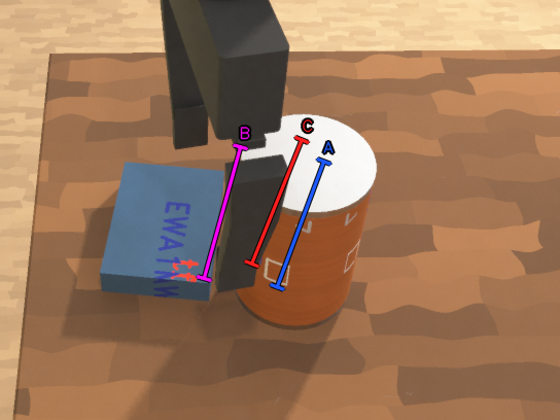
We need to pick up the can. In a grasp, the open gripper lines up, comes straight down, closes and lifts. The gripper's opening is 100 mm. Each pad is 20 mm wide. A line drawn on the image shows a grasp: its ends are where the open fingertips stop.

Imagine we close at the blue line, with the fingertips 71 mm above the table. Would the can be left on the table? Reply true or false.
false
